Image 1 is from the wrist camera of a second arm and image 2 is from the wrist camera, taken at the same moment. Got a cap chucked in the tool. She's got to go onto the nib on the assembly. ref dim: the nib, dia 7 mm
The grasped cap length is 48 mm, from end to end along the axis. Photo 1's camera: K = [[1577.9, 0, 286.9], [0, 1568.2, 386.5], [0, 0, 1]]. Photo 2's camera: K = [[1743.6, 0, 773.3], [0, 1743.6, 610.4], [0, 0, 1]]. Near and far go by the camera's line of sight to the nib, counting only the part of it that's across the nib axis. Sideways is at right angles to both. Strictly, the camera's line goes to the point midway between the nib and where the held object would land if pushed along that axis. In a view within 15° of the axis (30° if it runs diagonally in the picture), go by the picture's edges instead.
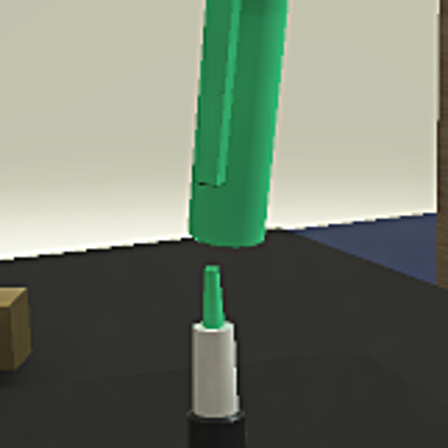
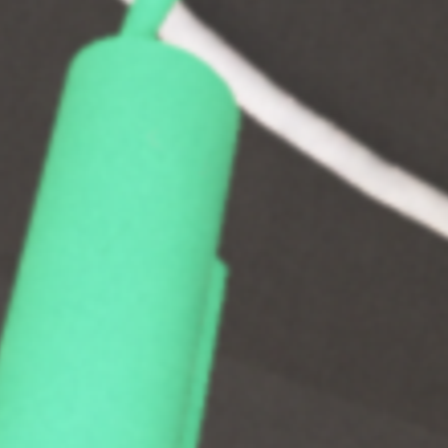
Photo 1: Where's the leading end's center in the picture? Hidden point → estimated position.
[225, 235]
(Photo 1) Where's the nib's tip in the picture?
[211, 268]
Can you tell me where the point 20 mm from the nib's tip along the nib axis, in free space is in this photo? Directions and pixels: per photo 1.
[207, 139]
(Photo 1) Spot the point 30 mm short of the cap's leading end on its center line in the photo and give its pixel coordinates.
[243, 40]
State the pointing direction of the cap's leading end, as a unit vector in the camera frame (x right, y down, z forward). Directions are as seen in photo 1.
[-0.10, 0.91, 0.40]
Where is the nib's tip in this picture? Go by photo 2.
[135, 41]
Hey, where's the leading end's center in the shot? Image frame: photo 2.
[155, 98]
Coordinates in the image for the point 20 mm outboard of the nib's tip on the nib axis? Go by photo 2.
[42, 245]
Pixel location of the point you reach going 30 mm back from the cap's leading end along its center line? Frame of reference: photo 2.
[83, 435]
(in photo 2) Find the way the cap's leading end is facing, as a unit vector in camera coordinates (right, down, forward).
[-0.03, -0.86, 0.50]
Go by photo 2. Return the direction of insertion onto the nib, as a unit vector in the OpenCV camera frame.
[0.14, -0.86, 0.49]
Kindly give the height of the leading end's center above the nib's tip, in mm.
5.6 mm
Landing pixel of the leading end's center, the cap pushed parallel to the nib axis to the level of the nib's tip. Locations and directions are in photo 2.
[178, 44]
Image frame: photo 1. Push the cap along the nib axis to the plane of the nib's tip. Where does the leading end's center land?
[226, 271]
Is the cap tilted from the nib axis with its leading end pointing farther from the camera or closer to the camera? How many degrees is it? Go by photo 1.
farther, 7°
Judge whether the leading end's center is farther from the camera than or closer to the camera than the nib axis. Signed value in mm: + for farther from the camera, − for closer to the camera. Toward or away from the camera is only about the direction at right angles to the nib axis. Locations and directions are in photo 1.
-2.5
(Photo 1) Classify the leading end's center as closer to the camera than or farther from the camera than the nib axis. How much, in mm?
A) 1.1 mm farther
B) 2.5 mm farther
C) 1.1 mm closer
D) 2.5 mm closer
D
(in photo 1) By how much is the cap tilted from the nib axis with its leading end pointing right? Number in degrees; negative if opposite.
-6
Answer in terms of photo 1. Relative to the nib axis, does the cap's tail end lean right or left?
right
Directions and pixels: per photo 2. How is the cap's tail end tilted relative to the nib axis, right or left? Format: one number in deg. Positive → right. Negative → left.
8
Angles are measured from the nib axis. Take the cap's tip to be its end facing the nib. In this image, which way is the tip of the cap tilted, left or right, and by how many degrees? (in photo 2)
Left, 8 degrees
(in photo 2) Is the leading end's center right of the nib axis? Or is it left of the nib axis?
right
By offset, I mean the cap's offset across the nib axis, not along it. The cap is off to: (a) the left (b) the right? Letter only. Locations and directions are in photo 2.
b
